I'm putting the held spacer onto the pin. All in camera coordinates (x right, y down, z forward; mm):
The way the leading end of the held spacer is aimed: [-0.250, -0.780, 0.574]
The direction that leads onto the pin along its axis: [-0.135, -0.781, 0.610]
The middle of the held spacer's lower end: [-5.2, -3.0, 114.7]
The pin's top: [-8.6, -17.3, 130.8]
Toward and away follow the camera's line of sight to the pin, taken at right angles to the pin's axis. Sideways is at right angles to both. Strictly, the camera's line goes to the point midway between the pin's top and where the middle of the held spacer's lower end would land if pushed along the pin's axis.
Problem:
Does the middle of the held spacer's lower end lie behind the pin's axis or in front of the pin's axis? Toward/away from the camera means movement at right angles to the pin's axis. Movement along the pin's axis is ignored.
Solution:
In front

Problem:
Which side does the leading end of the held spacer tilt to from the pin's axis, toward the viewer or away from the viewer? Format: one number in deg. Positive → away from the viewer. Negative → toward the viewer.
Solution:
-2

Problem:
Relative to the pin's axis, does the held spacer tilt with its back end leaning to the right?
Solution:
Yes

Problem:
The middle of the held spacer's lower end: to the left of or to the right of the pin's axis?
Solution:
Right
